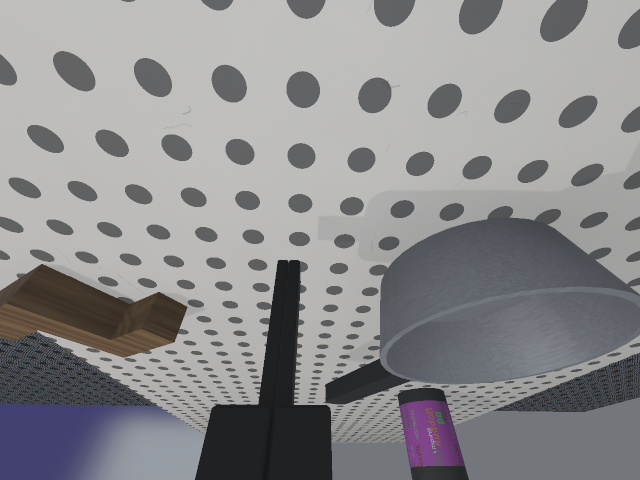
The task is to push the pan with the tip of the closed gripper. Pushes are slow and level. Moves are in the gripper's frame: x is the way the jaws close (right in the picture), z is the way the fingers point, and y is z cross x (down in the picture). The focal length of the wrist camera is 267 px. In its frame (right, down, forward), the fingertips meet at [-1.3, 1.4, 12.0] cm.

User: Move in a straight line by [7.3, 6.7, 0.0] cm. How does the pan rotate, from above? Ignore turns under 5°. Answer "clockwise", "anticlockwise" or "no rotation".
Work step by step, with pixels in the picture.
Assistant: The push goes from [289, 270] to [409, 334].
In the picture, it goes mostly right.
The center of mass is at [464, 308]. Projected to the push's height, it's at [471, 324].
The push's line passes below the center of mass.
Pushing right, below the center of mass, turns it counterclockwise.
Answer: anticlockwise

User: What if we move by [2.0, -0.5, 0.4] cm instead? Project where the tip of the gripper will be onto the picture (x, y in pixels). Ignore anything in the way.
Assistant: [334, 257]
